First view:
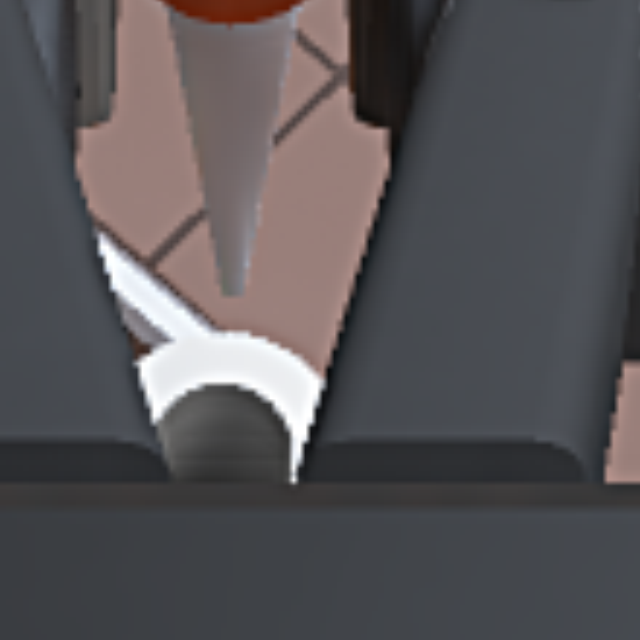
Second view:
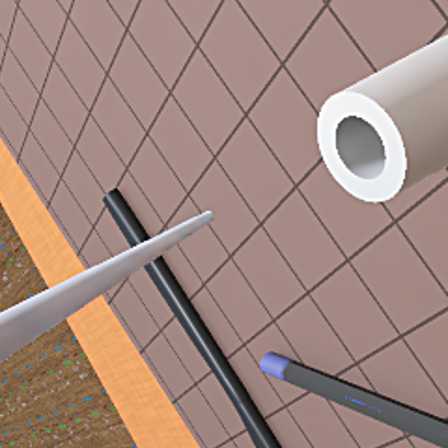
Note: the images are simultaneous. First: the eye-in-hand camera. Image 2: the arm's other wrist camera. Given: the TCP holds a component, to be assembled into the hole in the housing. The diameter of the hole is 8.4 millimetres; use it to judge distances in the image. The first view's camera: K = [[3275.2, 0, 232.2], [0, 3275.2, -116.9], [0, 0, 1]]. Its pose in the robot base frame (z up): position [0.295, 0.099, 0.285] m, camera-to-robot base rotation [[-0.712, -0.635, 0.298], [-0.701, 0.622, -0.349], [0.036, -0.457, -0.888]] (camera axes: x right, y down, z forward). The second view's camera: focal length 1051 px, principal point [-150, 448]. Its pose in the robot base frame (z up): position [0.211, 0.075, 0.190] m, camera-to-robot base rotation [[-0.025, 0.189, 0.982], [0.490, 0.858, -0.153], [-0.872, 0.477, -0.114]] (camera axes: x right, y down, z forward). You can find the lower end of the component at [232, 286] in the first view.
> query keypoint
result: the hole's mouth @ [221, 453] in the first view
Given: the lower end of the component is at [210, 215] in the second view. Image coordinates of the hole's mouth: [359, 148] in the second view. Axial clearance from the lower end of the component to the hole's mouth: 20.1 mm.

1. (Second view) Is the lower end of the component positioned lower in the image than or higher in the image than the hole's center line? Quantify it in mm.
higher, 1.5 mm
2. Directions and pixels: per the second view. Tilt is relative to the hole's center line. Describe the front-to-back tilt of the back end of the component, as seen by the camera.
Leaning away from the camera
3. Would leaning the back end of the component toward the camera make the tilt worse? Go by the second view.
No
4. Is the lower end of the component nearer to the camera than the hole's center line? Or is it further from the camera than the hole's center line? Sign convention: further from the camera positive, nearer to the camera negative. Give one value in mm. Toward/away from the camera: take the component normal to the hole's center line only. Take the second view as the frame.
+2.3
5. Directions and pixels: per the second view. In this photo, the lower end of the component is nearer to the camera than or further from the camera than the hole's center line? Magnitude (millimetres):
further, 2.3 mm
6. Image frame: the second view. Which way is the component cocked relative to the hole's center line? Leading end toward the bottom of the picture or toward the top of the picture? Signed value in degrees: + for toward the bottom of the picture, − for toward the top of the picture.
-1
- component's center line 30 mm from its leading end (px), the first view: [232, 44]
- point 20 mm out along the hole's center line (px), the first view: [234, 336]
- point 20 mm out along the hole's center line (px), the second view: [225, 221]
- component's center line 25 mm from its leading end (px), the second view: [39, 313]
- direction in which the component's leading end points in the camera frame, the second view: [0.86, -0.50, 0.09]
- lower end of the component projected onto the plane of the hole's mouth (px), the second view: [343, 143]
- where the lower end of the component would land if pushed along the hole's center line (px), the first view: [220, 407]
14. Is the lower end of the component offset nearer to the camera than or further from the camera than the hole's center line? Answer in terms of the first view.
further
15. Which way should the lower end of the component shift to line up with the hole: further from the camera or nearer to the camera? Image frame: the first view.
nearer
